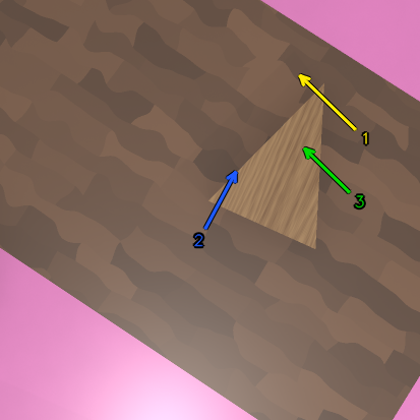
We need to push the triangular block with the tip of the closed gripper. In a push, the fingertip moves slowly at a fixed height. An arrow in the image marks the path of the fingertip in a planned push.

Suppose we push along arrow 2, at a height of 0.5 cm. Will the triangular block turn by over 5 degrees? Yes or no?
Yes
